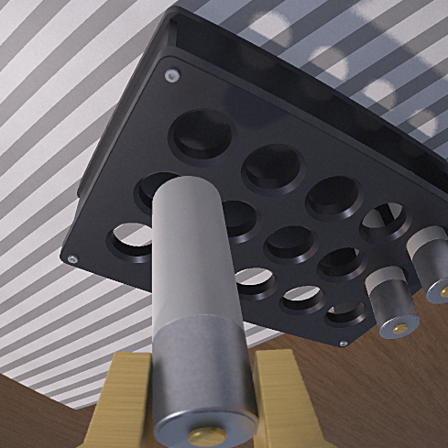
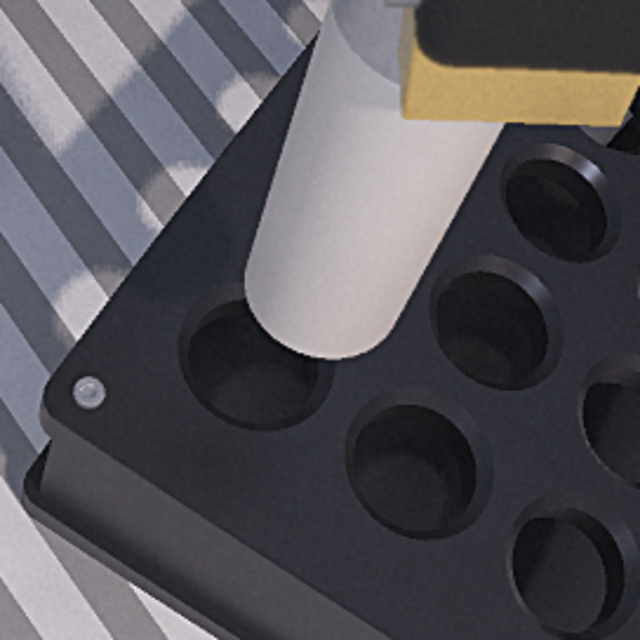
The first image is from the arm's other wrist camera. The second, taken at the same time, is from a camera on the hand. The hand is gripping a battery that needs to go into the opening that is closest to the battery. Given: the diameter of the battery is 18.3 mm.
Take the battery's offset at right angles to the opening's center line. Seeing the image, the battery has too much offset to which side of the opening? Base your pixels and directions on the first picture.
The left
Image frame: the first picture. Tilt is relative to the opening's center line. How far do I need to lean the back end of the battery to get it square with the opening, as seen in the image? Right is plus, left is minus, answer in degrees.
-3.8°
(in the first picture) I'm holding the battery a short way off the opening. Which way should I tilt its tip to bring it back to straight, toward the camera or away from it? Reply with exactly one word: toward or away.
toward
